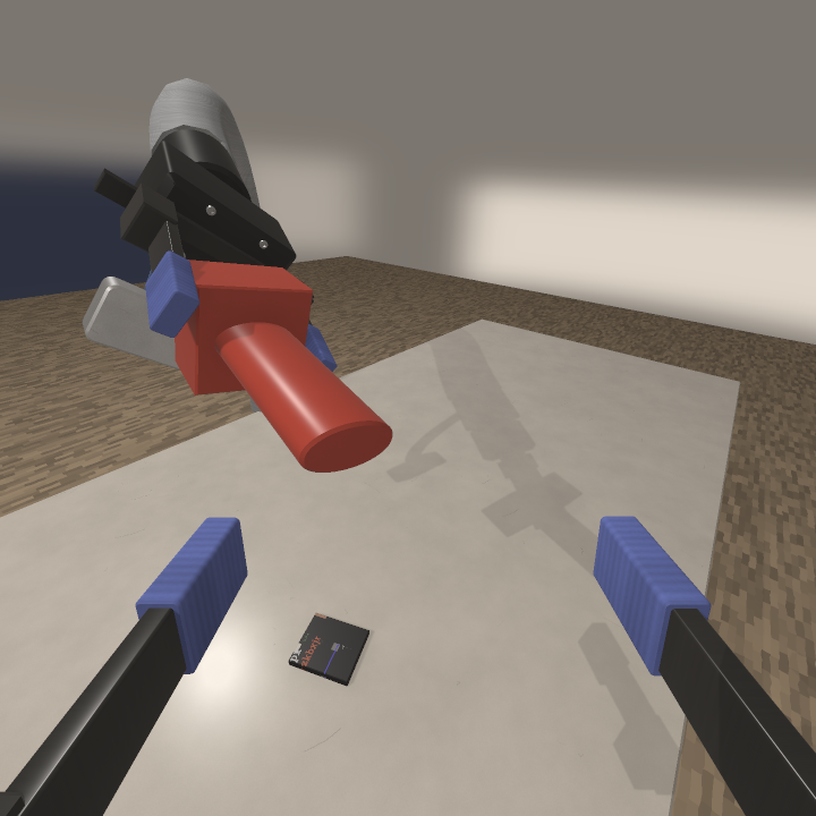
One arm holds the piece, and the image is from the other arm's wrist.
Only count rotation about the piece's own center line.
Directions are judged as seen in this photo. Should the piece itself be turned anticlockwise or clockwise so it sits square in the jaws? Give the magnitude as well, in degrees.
clockwise, 26°
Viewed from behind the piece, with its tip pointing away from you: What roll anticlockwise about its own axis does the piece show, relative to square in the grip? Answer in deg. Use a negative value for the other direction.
-26
